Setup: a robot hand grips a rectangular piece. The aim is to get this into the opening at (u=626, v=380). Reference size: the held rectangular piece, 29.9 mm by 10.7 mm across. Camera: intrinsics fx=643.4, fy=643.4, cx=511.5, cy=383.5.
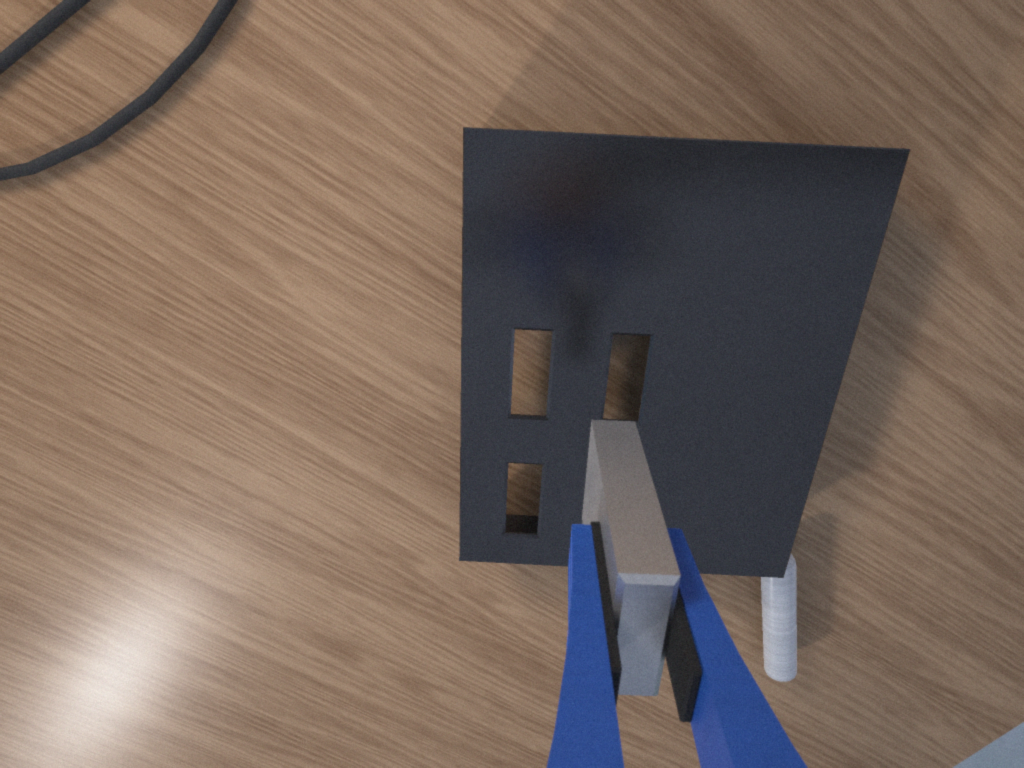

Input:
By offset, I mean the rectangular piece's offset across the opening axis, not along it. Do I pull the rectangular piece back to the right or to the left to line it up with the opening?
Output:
right
